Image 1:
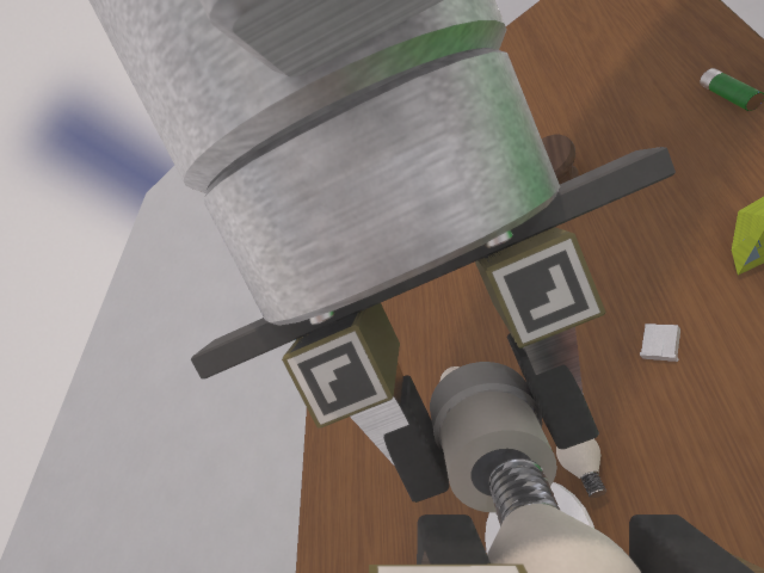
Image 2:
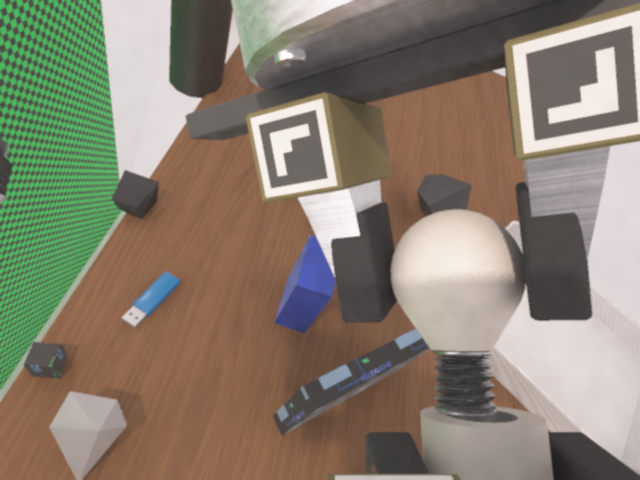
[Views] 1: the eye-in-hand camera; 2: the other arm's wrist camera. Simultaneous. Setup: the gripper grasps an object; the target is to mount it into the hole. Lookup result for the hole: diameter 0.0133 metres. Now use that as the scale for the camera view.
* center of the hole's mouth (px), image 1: (502, 473)
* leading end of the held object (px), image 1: (515, 478)
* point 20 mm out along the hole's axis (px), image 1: (531, 561)
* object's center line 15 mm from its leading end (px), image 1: (538, 541)
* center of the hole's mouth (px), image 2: (480, 415)
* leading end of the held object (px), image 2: (465, 411)
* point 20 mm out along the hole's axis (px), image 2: (471, 310)
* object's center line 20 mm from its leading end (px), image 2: (457, 310)
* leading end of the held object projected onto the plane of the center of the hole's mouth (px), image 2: (465, 412)
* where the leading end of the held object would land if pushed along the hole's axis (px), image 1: (515, 477)
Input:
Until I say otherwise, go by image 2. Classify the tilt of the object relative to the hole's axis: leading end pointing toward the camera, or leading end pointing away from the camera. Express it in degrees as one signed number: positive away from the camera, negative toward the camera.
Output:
0
